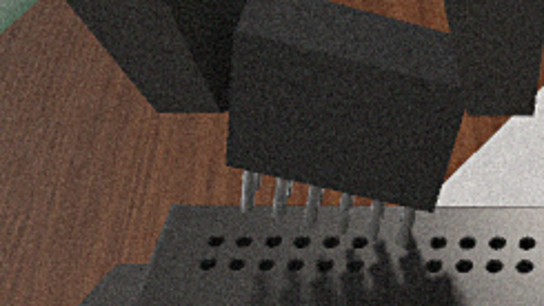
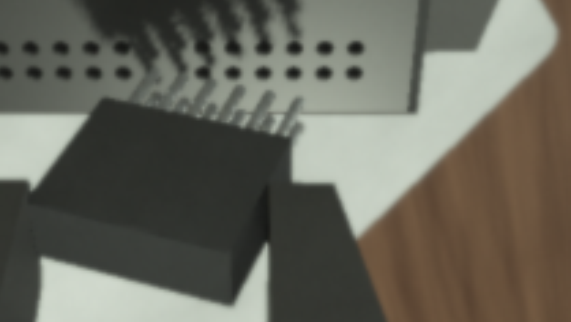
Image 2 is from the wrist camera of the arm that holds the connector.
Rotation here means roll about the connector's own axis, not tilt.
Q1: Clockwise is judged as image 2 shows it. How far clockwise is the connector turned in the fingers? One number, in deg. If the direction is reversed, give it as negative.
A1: -2
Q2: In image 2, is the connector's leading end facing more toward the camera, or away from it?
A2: away
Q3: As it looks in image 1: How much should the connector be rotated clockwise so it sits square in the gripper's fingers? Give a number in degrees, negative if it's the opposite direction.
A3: 2
